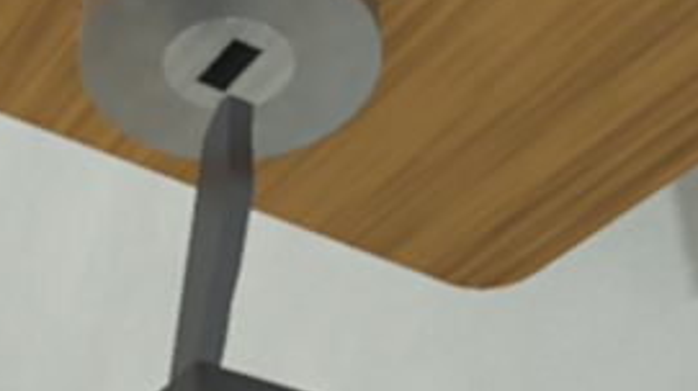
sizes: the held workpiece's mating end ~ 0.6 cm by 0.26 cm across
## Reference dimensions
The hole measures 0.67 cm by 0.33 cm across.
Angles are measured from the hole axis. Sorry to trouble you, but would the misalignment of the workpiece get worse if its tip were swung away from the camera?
No
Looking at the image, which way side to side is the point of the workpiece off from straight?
Right
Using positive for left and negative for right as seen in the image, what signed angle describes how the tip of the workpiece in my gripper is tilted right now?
-8°
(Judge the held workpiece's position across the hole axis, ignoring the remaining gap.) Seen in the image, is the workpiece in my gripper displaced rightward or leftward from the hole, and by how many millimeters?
Rightward, 0.6 mm
